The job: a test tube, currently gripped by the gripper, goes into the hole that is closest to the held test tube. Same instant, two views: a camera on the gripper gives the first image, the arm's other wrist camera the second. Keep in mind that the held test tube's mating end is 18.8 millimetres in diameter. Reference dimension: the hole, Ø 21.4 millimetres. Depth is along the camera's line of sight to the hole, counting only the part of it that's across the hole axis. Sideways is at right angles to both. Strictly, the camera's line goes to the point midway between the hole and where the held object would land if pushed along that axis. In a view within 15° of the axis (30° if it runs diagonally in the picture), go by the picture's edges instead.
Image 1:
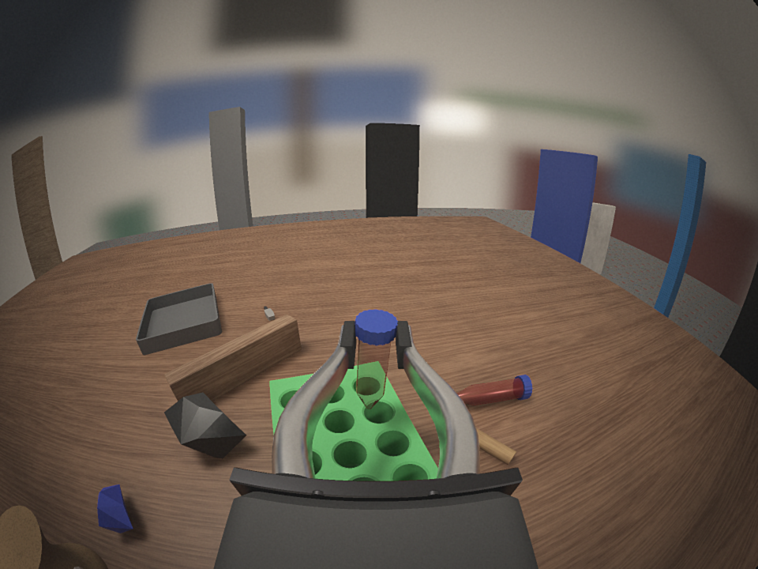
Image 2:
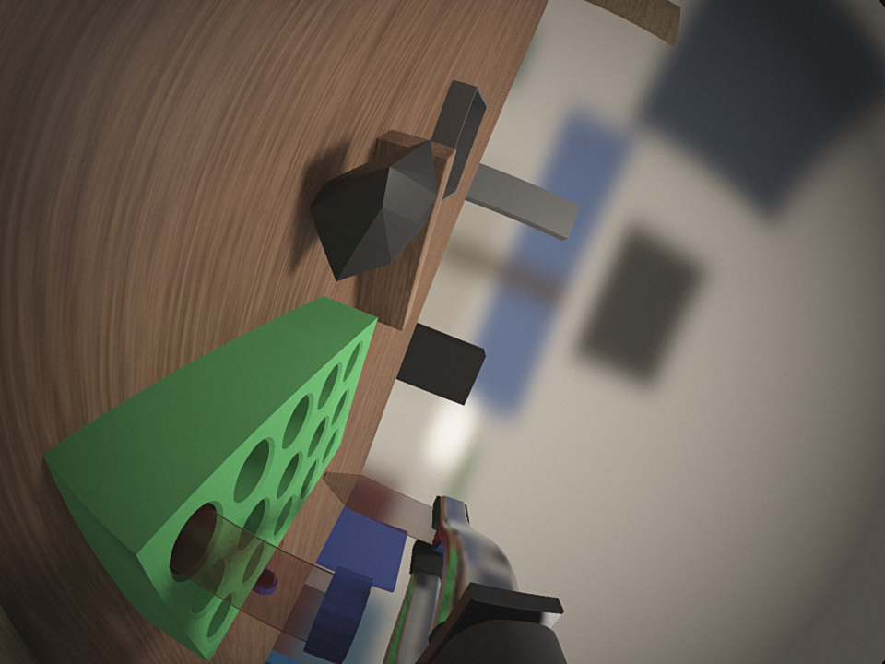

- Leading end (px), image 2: (324, 475)
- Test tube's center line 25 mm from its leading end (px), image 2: (369, 498)
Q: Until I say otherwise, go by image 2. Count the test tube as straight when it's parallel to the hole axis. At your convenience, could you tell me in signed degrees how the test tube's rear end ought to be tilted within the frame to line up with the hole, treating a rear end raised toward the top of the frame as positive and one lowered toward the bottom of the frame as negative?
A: +4°
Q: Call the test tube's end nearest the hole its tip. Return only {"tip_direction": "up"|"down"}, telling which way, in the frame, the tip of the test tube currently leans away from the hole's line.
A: {"tip_direction": "up"}
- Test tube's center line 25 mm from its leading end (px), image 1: (371, 382)
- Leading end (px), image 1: (368, 406)
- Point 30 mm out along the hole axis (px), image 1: (379, 381)
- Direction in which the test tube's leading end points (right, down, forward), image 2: [-0.90, -0.43, 0.02]
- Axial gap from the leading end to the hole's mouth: 7.1 mm
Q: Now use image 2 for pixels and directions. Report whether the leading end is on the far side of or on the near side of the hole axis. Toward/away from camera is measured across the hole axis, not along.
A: Near side
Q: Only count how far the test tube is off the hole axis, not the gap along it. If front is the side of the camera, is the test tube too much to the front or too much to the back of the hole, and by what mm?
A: Too much to the front, 5.2 mm.
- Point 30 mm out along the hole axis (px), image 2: (363, 502)
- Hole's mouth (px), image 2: (310, 478)
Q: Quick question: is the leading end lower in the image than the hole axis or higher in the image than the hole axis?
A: Higher
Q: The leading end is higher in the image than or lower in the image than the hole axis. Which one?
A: Higher
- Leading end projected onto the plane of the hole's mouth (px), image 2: (312, 469)
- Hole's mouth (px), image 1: (378, 411)
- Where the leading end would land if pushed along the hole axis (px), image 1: (369, 413)
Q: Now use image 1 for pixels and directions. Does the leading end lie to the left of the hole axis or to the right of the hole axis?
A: Left
